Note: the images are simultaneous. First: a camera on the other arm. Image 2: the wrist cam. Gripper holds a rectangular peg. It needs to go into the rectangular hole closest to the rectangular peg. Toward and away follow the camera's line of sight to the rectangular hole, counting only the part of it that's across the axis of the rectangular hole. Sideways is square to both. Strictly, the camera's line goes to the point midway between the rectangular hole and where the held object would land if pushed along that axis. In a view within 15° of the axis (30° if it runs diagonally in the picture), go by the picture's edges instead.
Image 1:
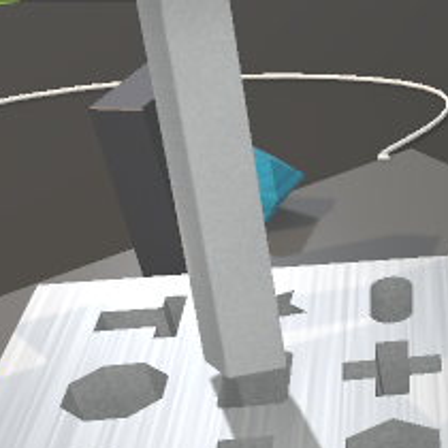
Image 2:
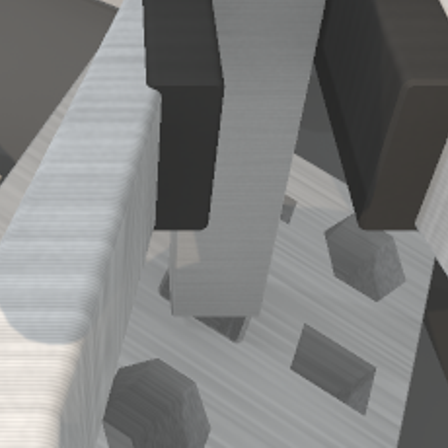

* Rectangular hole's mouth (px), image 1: (255, 378)
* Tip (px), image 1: (245, 366)
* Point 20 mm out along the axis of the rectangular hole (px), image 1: (234, 298)
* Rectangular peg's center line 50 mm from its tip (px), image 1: (203, 121)
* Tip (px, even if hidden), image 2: (212, 290)
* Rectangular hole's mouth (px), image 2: (210, 290)
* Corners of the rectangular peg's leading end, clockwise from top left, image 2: (171, 267), (248, 267), (255, 315), (174, 315)
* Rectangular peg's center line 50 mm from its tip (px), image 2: (234, 133)
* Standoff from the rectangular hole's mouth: 3.2 mm
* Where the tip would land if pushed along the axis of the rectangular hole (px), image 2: (207, 296)
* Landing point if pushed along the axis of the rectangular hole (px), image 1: (249, 379)

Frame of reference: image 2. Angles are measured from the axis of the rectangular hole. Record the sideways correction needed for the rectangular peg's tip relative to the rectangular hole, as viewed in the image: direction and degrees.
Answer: Left, 17°

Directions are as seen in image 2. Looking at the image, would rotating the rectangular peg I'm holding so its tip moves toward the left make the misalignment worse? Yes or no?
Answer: No

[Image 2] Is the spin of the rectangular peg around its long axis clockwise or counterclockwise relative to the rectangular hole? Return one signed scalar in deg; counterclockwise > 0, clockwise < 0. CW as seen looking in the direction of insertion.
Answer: 26

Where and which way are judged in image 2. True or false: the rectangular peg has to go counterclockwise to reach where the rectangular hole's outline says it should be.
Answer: False.

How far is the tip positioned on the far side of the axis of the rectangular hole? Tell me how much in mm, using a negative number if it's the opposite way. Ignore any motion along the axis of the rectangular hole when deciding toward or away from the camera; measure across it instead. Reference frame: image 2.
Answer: -1.4

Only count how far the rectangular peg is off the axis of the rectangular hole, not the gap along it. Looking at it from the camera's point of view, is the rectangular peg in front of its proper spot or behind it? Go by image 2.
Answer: front

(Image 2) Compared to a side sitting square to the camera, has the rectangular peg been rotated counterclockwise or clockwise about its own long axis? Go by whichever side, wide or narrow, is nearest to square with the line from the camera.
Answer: Counterclockwise
